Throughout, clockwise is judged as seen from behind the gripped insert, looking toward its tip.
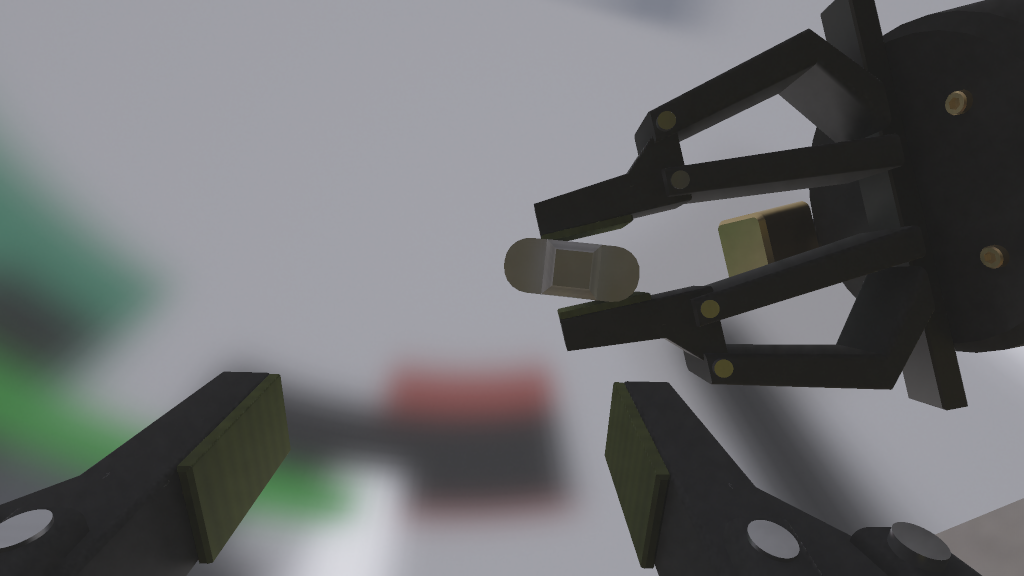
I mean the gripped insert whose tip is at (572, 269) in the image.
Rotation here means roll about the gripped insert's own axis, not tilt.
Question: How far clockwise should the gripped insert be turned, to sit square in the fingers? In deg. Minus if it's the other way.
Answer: +19
